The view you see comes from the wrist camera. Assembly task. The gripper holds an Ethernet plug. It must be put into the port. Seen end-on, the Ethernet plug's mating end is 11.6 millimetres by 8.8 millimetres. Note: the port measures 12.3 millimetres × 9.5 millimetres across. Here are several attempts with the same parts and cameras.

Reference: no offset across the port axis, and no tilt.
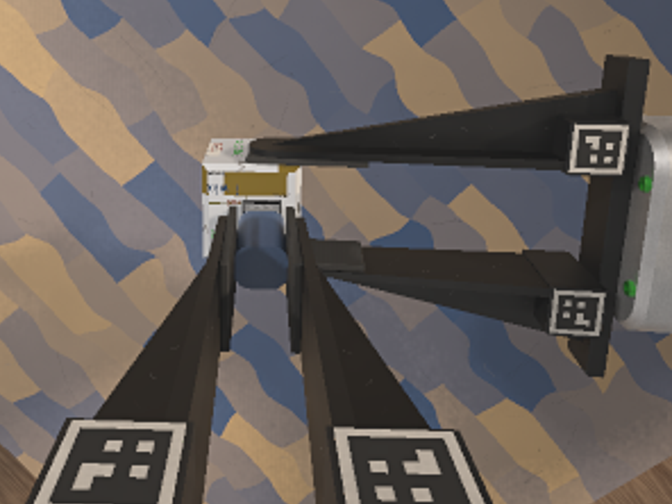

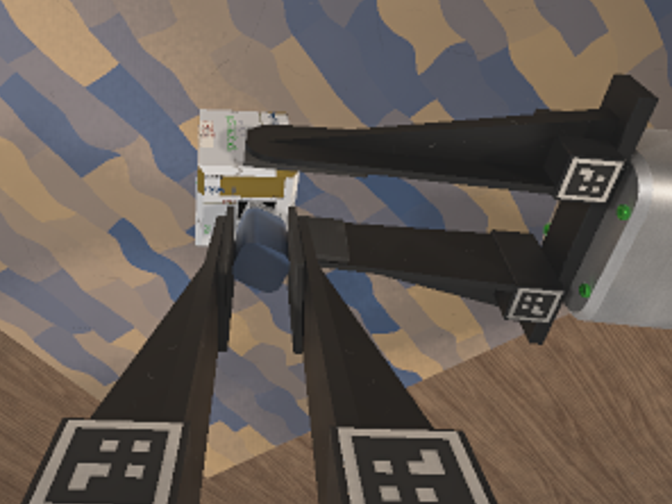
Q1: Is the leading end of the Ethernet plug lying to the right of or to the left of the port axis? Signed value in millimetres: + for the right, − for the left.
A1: 1.7
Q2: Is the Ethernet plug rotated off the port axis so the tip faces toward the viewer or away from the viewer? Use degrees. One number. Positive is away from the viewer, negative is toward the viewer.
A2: 18.6

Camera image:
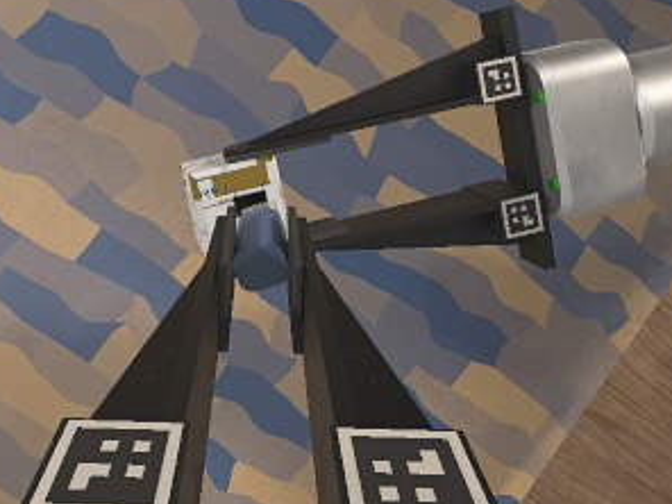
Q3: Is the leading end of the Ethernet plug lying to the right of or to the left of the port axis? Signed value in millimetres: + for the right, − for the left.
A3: -1.6
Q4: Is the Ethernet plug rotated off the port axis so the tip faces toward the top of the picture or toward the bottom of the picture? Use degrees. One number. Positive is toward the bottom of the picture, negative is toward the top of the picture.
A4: -8.9

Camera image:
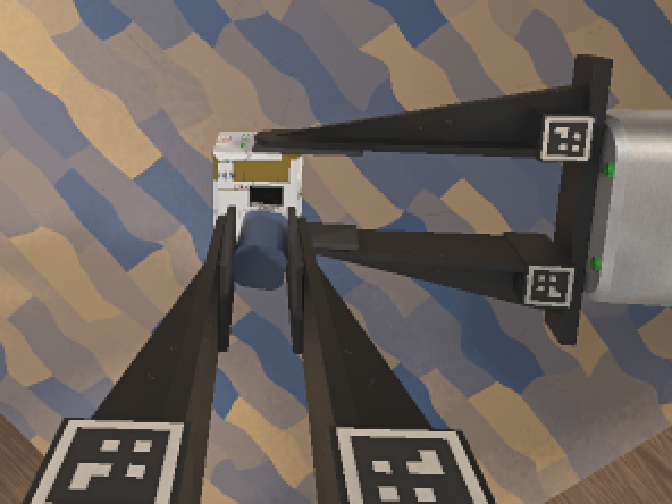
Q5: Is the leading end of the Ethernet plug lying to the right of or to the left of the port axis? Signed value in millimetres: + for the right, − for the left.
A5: 0.1
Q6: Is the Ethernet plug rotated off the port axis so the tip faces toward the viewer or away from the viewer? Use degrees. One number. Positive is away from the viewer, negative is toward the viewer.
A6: 0.1

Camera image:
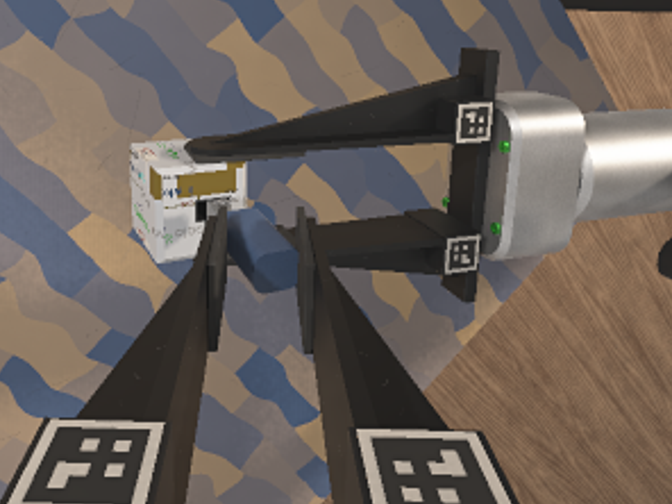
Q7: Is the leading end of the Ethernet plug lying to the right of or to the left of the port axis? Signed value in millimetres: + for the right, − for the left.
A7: -0.1
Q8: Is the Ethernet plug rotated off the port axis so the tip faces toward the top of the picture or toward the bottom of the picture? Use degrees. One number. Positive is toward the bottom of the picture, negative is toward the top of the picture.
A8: -4.8

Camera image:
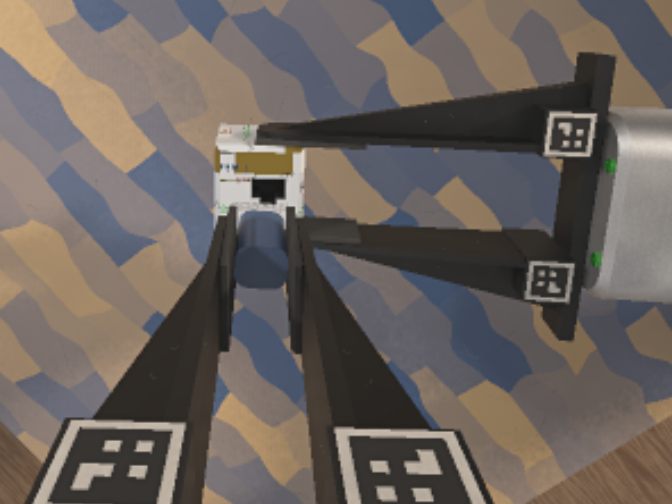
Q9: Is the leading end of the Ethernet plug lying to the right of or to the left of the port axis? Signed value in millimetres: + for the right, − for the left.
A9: -3.1
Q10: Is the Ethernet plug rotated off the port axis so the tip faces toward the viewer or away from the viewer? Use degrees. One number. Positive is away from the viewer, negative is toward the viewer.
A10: -0.1
